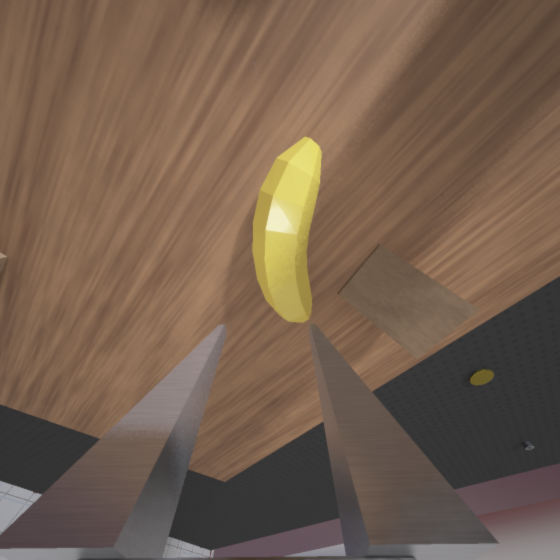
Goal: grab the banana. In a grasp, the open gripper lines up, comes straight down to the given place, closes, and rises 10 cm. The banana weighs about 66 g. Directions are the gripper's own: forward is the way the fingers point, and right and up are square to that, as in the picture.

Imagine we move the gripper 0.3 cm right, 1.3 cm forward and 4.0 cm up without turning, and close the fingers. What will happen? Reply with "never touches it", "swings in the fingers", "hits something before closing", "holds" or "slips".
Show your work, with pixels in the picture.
Open fingertips: [226, 270] and [313, 269]
Their height above the table: 1.0 cm
Way in: clear.
The fingers overlap it by 2.0 cm from their tips.
Width at the pads: 3.4 cm
Once gripped, the pads press on it head-on.
Weight: about 66 g
Center of mass: [286, 251], 1.5 cm horizontally from the middle of where it's gripped
The pads can hold that.
Answer: holds
